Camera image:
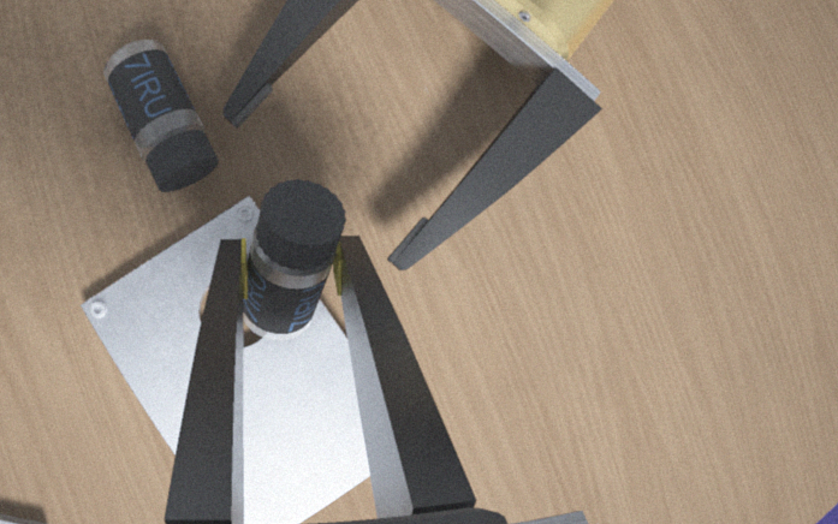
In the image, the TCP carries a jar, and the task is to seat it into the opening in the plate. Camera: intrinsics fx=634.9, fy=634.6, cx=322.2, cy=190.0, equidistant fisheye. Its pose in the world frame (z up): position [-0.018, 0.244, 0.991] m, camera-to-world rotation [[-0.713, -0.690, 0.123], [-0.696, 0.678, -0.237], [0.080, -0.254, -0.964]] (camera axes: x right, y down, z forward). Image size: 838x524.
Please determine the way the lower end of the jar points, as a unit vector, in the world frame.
[-0.22, 0.43, -0.88]
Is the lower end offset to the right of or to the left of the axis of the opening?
Right
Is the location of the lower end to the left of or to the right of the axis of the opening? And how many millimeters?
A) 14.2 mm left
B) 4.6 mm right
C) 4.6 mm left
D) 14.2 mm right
D
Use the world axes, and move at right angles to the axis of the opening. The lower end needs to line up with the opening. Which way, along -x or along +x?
+x
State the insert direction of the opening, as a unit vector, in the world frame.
[0.00, 0.00, -1.00]
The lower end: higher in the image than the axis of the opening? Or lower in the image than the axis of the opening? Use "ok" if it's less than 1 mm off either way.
ok
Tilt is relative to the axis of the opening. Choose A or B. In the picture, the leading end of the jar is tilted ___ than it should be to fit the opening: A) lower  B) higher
A
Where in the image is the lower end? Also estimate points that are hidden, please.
(275, 310)
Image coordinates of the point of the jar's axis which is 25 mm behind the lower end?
(287, 270)
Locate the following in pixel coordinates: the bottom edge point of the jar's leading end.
(277, 338)
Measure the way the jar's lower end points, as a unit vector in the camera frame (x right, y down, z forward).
[-0.21, 0.67, 0.72]
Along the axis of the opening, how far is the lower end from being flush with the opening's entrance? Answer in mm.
Unclear from nearly end-on: probably 0 to 15 mm. A side view would help.
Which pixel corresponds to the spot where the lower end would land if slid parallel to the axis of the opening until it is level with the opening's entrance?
(275, 311)
